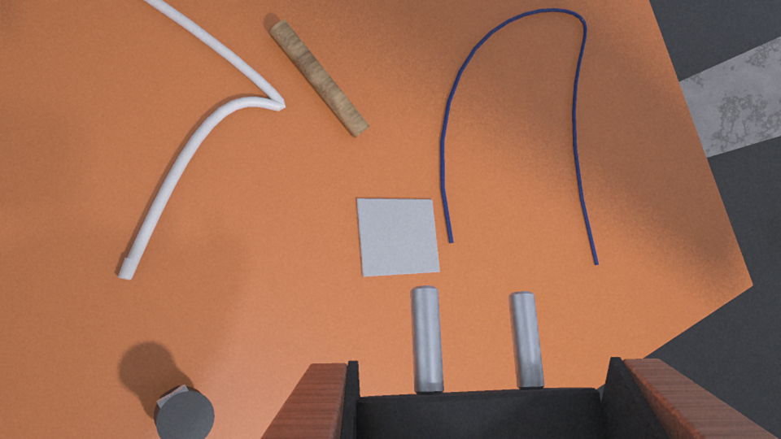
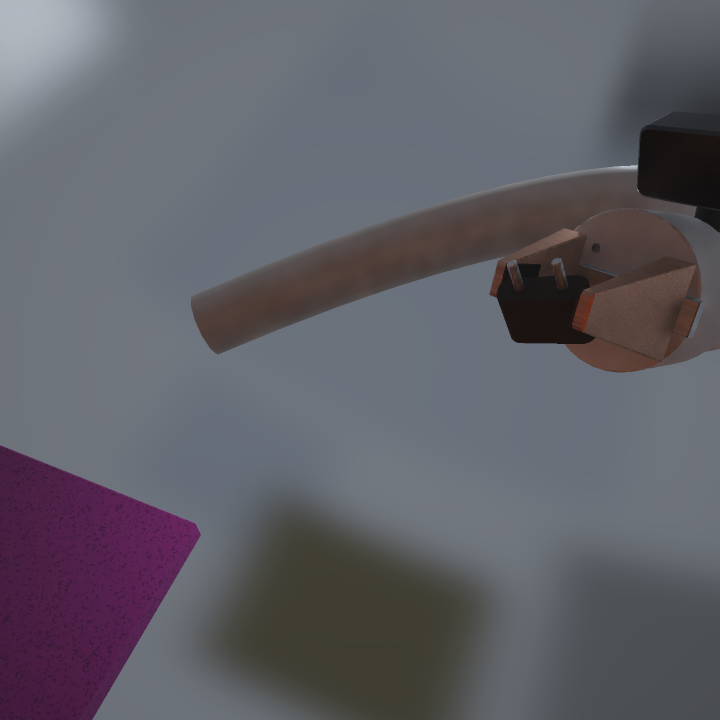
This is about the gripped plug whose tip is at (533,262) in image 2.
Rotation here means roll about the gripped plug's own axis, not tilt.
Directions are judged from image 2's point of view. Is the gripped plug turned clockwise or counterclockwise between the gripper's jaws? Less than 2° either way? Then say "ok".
Counterclockwise

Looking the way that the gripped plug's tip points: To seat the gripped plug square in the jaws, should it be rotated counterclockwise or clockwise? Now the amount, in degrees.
Counterclockwise, 27°
